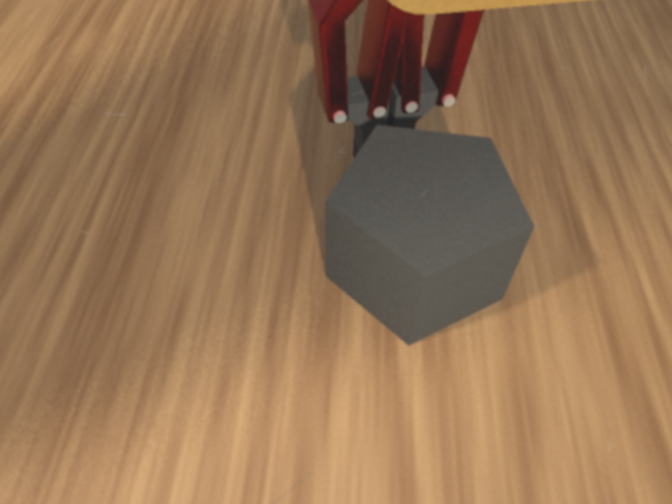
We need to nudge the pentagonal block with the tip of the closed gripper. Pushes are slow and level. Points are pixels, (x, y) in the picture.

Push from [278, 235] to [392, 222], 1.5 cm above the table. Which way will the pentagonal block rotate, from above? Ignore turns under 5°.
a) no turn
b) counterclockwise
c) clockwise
c
